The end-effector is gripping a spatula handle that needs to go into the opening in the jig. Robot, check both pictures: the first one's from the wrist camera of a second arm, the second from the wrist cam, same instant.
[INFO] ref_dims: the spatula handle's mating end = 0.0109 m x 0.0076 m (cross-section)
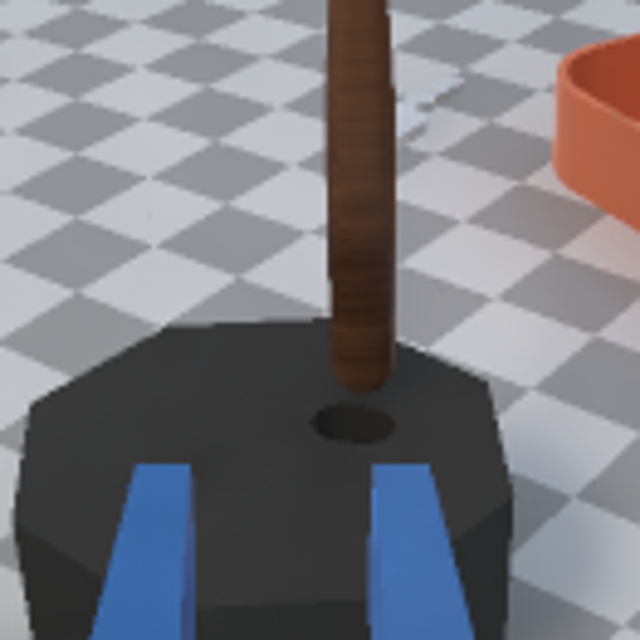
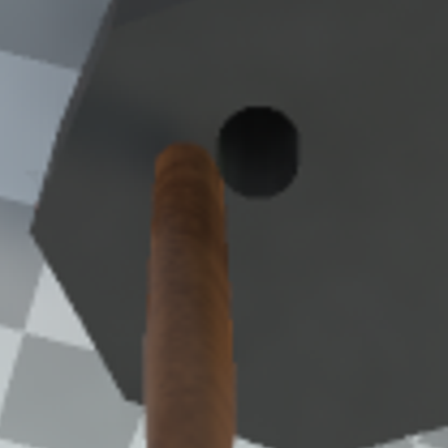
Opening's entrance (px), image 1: [353, 423]
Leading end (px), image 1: [363, 384]
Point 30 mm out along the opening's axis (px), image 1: [350, 264]
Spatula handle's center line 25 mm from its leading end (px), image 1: [362, 256]
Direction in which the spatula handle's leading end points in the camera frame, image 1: [0.04, 0.76, 0.64]
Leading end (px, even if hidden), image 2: [189, 166]
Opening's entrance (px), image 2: [258, 153]
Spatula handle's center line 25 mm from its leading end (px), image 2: [189, 253]
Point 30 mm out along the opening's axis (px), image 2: [265, 261]
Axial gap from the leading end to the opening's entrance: 1.7 mm
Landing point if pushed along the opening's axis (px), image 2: [189, 160]
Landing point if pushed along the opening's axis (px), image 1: [363, 393]
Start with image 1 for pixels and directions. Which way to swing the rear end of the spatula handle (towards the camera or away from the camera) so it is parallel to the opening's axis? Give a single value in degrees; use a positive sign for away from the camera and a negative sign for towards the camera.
1.3
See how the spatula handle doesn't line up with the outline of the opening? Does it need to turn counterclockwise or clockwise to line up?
clockwise
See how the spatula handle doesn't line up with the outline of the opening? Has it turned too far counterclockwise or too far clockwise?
counterclockwise
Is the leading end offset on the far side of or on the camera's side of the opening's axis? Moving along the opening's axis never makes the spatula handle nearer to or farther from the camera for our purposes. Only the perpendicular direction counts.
Far side
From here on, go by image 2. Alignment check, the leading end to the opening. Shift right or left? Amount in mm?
9.1 mm right
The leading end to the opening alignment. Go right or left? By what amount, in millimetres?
9.1 mm right
